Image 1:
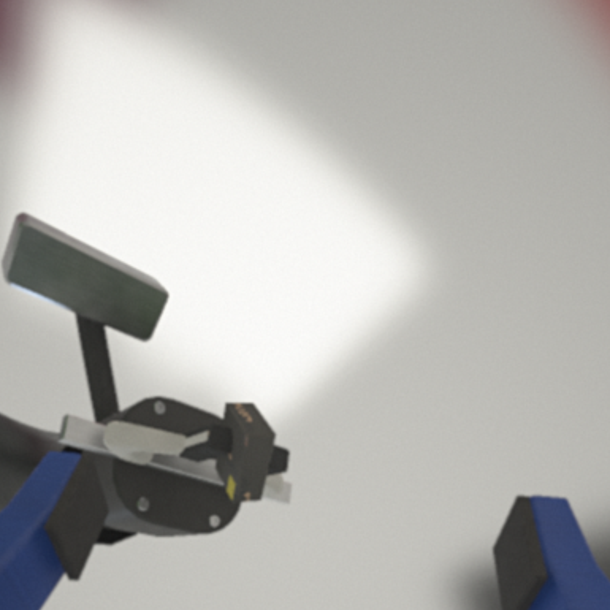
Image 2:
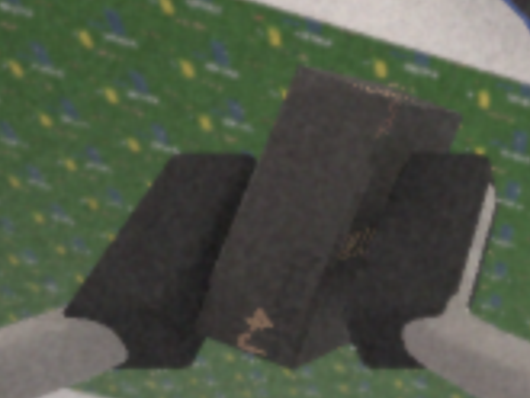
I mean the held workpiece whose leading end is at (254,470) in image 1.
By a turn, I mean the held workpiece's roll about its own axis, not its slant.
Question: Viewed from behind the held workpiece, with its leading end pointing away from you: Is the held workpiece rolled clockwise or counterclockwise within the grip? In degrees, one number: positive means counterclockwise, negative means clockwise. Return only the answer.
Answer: -20.5
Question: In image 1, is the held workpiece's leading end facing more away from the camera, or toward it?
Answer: toward
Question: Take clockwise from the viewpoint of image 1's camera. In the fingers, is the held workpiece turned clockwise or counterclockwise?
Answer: counterclockwise
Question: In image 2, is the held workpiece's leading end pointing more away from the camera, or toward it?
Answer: away
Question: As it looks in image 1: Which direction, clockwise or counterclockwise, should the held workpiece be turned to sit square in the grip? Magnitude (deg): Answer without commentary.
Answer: 20.5 degrees clockwise
